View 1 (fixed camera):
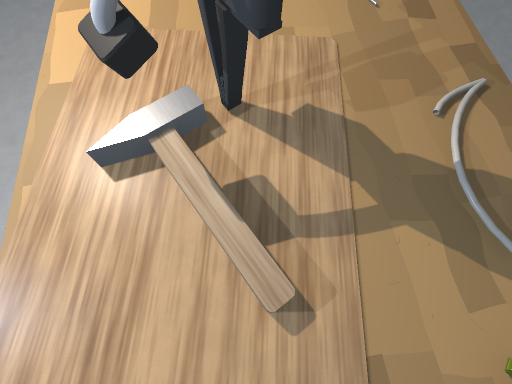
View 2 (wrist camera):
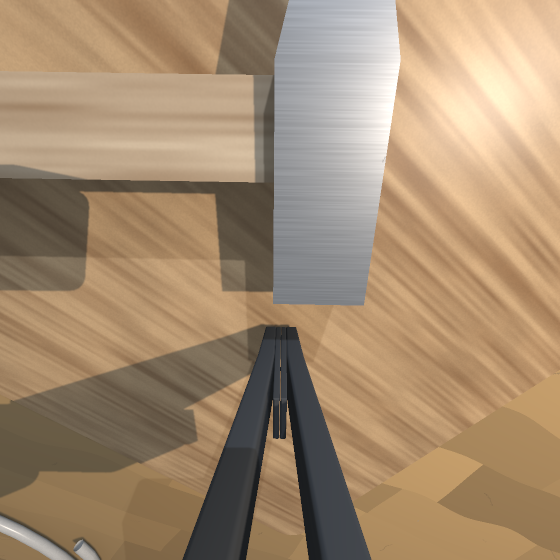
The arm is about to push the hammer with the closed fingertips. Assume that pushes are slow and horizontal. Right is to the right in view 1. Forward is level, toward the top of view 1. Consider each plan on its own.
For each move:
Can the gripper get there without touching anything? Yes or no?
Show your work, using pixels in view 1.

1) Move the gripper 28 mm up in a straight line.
Path of the gripper's tip: [231, 103] to [229, 84]
Height above the table: 4 mm to 33 mm
Nothing is in the way.
Answer: Yes

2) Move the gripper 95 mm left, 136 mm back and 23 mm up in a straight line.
Path of the gripper's tip: [231, 103] to [115, 208]
Height above the table: 4 mm to 27 mm
After 27 mm, a finger hits the hammer at [201, 101].
Answer: No

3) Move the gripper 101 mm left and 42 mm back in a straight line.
Path of the gripper's tip: [231, 103] to [135, 133]
Height above the table: 4 mm to 4 mm
After 27 mm, a finger hits the hammer at [193, 91].
Answer: No

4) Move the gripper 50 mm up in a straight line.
Path of the gripper's tip: [231, 103] to [228, 68]
Height above the table: 4 mm to 54 mm
Nothing is in the way.
Answer: Yes

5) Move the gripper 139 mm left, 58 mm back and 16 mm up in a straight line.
Path of the gripper's tip: [231, 103] to [88, 136]
Height above the table: 4 mm to 20 mm
After 27 mm, a finger hits the hammer at [193, 91].
Answer: No
